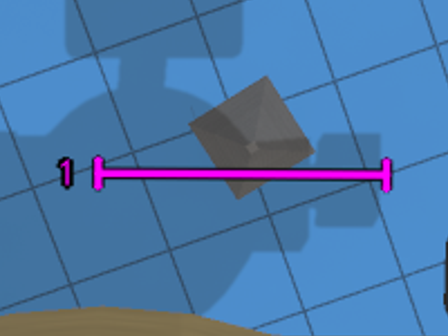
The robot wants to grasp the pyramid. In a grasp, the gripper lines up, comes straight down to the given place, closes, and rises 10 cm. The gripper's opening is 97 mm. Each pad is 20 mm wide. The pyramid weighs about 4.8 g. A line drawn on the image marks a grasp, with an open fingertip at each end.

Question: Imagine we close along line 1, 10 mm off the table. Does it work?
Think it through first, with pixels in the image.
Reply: Open fingertips: [98, 173] and [386, 174]
Way in: clear.
The fingers overlap it by 3 mm from their tips.
They meet a corner or a slope.
That's too steep for friction to hold.
Answer: No
